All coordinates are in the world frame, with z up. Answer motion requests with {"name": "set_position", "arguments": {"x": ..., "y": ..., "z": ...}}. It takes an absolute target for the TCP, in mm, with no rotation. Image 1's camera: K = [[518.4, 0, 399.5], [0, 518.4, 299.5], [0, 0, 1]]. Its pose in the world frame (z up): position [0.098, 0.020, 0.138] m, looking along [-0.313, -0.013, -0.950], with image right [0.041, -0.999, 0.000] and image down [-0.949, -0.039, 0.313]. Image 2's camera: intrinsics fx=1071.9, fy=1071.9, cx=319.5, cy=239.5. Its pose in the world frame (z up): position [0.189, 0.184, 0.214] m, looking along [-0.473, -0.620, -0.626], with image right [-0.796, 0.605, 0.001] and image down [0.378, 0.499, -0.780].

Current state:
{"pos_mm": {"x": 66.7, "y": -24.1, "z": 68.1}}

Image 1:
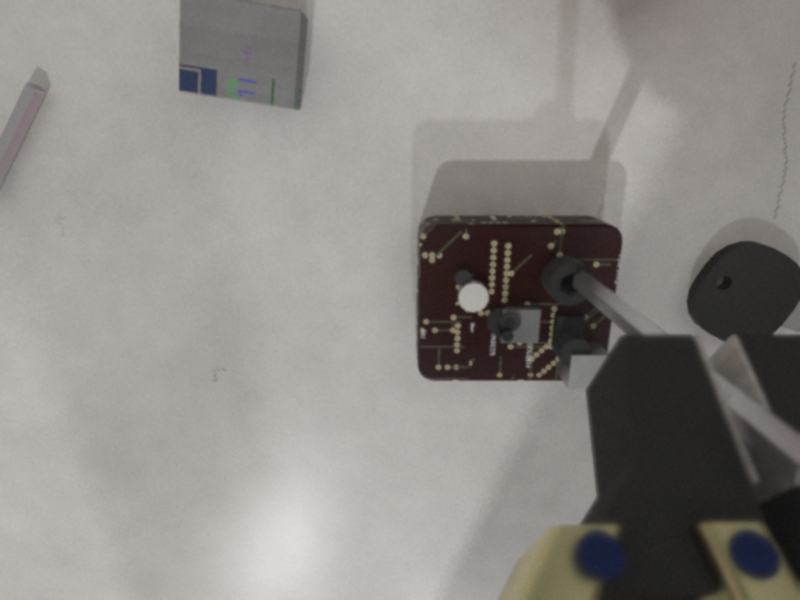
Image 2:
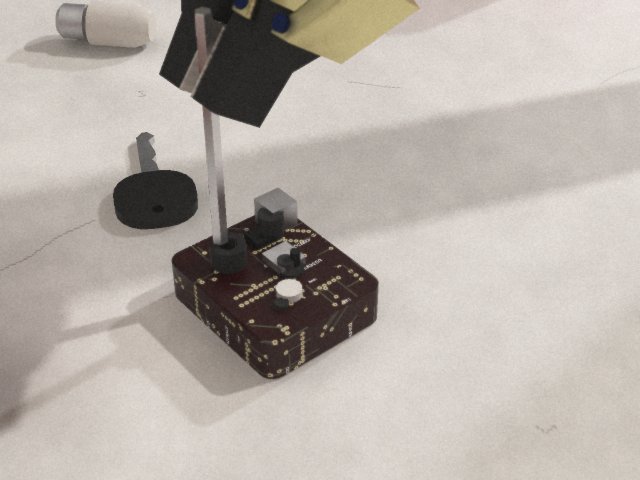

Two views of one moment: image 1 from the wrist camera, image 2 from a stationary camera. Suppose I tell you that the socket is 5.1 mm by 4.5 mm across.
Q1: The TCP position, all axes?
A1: {"x": 66.7, "y": -24.1, "z": 68.1}

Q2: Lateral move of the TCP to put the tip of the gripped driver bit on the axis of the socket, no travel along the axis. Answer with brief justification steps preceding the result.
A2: Now at {"x": 66.7, "y": -24.1, "z": 68.1}
Move by {"x": -1.0, "y": 2.2, "z": 0.0}
x: 66.7 - 1.0 = 65.7
y: -24.1 + 2.2 = -21.9
z: 68.1 + 0.0 = 68.1
Answer: {"name": "set_position", "arguments": {"x": 65.7, "y": -21.9, "z": 68.1}}
